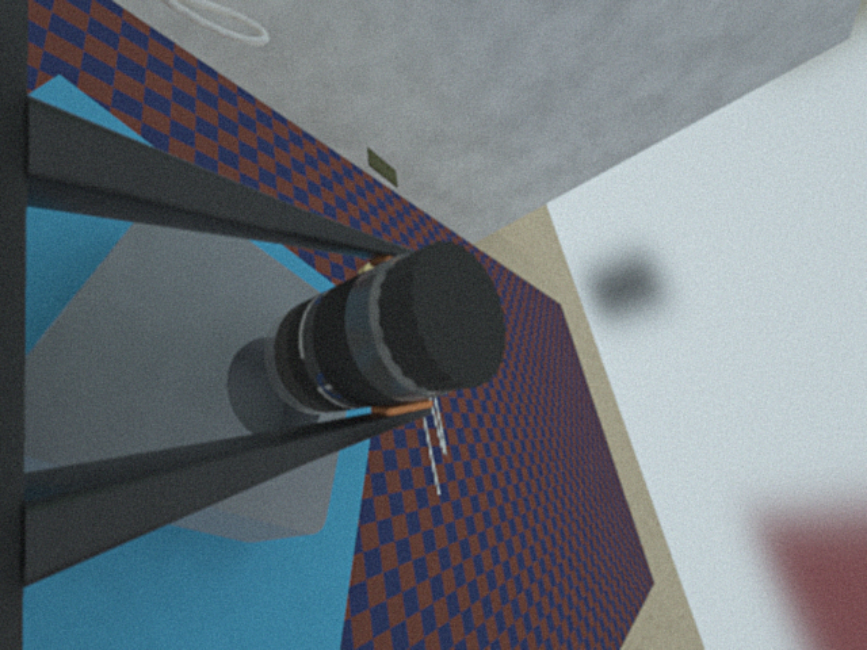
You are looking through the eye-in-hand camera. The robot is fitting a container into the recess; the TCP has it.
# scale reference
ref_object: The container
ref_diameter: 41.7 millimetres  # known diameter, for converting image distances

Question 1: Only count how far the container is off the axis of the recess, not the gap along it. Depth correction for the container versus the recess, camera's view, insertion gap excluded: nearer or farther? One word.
nearer

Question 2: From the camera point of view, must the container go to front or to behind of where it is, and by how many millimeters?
To front, 2 mm

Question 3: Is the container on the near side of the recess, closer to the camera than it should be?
No

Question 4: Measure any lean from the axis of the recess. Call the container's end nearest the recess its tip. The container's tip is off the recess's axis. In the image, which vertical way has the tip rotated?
Up

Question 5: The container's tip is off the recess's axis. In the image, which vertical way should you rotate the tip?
Down

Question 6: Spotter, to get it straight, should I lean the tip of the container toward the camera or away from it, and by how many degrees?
Toward the camera, 10°

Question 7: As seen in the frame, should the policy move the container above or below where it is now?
Below
